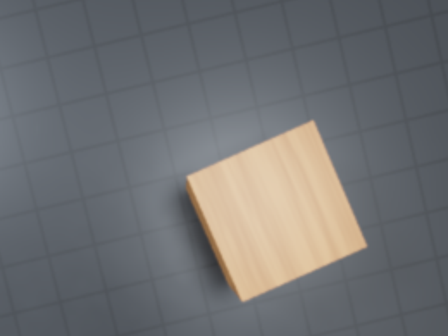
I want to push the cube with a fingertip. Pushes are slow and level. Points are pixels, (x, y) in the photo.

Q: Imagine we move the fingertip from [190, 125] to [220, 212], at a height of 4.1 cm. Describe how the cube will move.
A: It slides, and turns counterclockwise by about 35° (seen from above).
